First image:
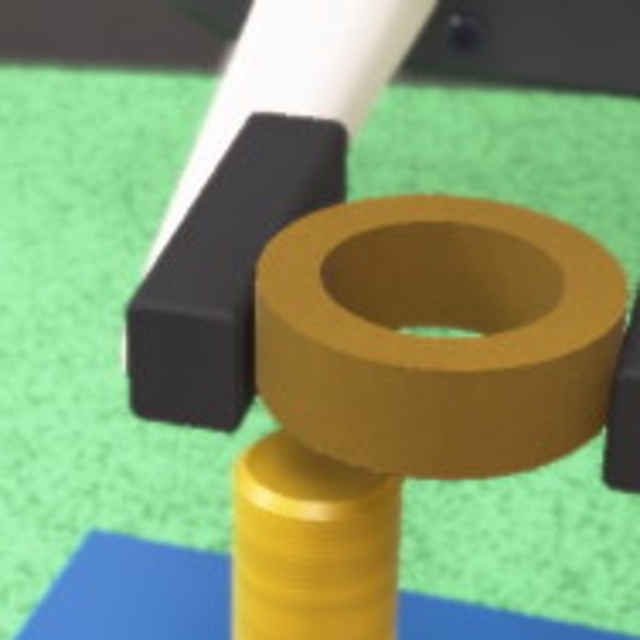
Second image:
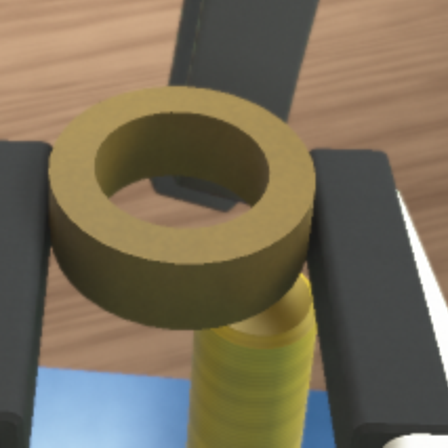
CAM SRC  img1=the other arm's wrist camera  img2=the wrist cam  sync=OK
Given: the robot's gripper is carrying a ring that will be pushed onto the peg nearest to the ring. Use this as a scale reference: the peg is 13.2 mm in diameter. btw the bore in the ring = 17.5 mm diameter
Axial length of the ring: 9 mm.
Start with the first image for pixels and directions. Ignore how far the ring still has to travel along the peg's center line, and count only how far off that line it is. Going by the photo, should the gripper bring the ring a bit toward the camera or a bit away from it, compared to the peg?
A bit away from the camera, 2 mm.
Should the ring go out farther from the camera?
Yes
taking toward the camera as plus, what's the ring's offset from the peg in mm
+2 mm
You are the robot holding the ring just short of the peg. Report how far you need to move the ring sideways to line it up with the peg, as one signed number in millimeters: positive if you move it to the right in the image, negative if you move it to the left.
-9 mm
